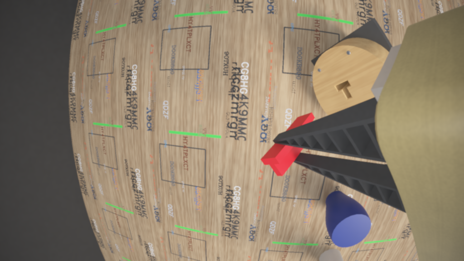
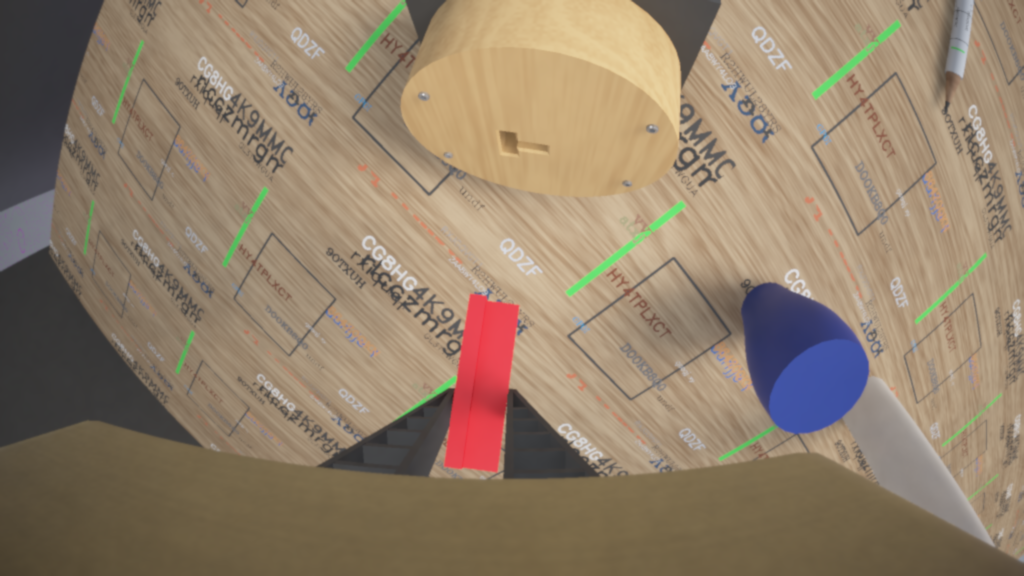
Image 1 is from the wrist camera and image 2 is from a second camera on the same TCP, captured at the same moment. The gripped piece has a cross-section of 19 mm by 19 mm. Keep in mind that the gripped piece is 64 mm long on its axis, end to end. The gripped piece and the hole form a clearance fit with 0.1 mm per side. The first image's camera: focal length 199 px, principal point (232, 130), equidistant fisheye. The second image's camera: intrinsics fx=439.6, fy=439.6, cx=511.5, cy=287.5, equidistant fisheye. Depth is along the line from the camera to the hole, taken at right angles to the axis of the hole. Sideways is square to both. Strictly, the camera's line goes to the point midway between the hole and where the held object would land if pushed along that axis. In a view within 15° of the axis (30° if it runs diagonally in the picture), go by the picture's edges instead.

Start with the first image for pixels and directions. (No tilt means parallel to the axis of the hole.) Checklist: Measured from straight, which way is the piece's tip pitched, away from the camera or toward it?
The tip is pitched 6° away from the camera.
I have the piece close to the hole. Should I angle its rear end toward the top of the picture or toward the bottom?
Top
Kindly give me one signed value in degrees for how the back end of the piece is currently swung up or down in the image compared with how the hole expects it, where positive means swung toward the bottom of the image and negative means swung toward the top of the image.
+6°
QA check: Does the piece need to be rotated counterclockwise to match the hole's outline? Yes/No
Yes
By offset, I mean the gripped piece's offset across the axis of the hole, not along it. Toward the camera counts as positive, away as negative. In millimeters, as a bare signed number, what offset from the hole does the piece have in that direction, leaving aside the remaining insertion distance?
-11.6
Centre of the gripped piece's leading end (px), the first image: (309, 122)
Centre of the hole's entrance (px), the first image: (345, 90)
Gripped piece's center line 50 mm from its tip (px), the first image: (283, 156)
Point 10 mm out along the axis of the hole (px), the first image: (341, 94)
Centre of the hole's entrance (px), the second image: (523, 146)
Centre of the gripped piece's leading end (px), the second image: (495, 303)
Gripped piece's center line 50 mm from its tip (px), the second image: (476, 431)
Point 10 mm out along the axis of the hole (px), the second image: (518, 168)
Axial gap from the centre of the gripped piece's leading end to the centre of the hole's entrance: 6.30 cm
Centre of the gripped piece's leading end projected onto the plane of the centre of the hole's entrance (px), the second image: (524, 160)
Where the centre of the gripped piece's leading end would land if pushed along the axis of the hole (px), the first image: (337, 94)
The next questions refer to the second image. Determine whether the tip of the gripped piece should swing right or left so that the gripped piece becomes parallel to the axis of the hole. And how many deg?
Right, 3 degrees
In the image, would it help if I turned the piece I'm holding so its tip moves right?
Yes
